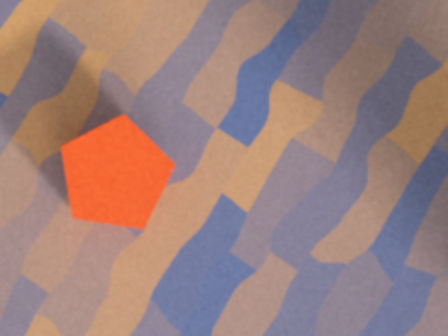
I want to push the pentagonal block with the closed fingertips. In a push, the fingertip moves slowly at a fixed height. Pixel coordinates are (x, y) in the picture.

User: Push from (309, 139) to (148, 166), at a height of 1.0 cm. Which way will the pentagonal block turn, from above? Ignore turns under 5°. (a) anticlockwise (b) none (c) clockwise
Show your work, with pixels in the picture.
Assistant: In the picture, it goes mostly left.
The center of mass is at (112, 172).
The push's line passes through the center of mass.
Pushing left, through the center of mass, slides it with almost no turn.
Answer: b
